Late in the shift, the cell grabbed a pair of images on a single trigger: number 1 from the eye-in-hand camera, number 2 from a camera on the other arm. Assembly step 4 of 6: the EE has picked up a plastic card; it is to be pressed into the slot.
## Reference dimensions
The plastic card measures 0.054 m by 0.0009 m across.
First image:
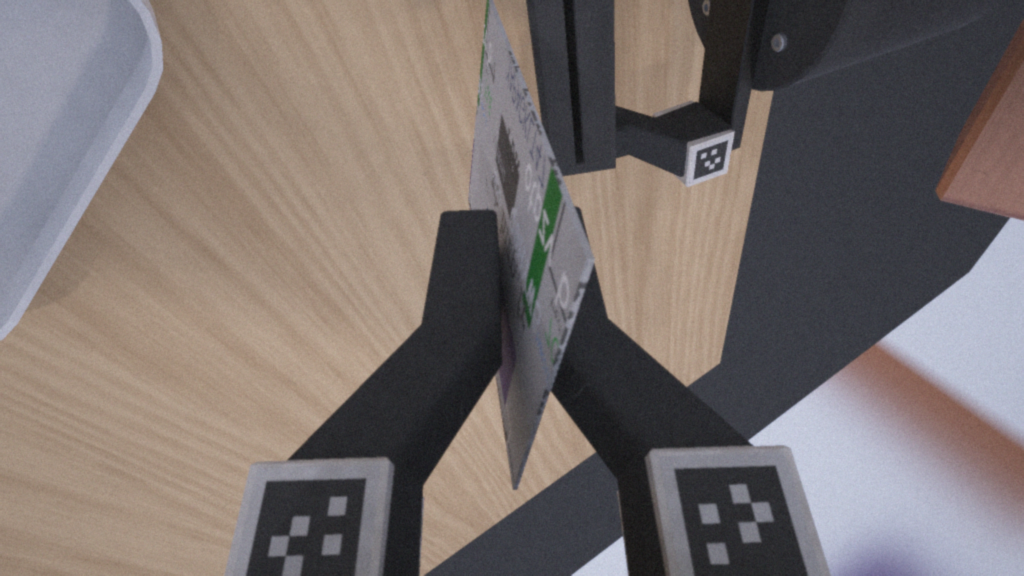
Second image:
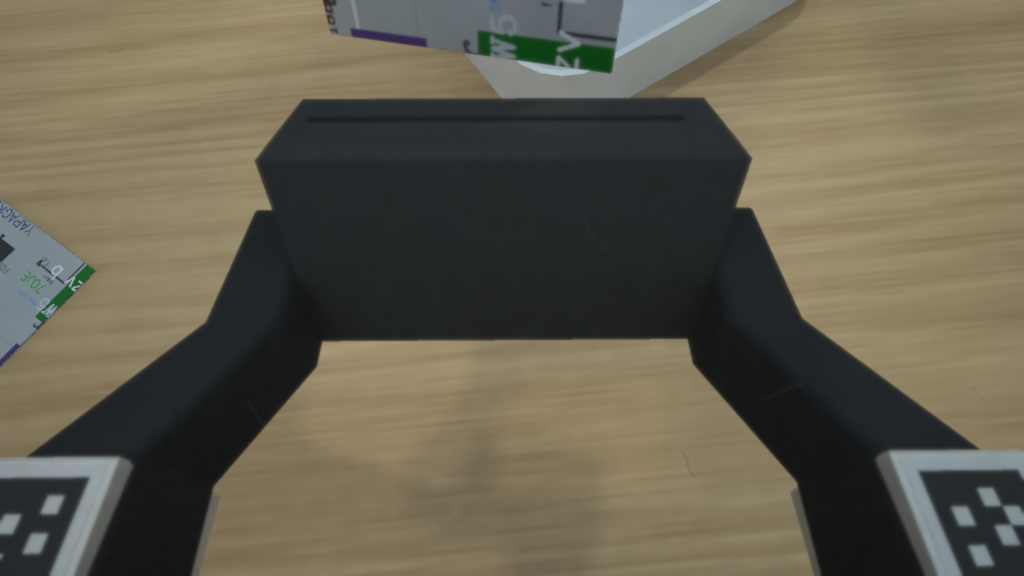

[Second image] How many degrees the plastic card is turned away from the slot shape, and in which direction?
17° clockwise
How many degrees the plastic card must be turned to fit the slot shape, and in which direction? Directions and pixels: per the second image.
17° counterclockwise
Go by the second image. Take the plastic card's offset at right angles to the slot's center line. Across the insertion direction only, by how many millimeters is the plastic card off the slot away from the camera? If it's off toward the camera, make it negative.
+25.2 mm
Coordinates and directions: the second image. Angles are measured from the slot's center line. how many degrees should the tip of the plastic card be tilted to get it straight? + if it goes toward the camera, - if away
+7°
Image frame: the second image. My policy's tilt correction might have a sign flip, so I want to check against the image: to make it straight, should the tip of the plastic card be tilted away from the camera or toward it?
The tip should be tilted toward the camera.
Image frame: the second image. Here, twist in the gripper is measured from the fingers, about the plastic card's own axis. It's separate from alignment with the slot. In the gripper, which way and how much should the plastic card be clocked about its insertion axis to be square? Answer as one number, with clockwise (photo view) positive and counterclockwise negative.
-9°
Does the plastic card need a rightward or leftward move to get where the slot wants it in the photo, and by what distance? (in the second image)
Rightward, 4.9 mm
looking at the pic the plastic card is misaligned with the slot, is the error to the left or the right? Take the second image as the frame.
to the left
